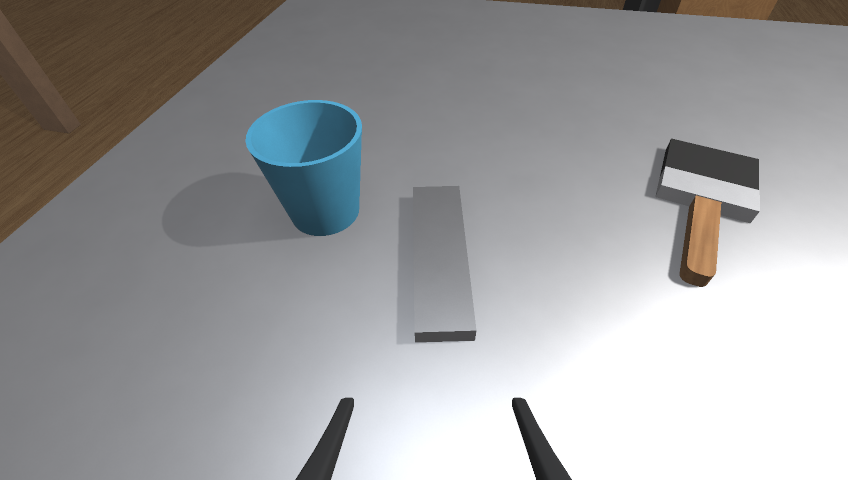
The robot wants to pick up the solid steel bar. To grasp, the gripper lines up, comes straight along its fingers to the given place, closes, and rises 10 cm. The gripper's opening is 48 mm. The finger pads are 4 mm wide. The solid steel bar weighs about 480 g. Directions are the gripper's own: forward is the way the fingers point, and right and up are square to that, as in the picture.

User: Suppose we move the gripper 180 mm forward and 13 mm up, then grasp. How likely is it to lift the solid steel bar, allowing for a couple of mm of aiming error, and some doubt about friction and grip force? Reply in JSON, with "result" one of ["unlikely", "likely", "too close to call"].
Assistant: {"result": "too close to call"}
